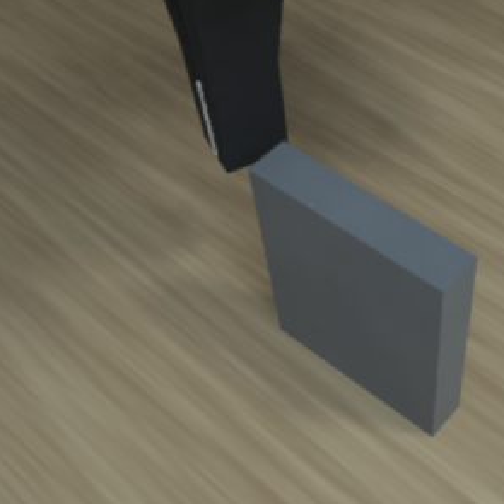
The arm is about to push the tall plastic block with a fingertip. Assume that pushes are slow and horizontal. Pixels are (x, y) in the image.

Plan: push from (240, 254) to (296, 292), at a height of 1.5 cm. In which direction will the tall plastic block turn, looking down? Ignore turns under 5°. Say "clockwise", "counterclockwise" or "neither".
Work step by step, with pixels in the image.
In the image, it goes mostly right.
The center of mass is at (363, 299). Projected to the push's height, it's at (365, 338).
The push's line passes through the center of mass.
Pushing right, through the center of mass, slides it with almost no turn.
Answer: neither
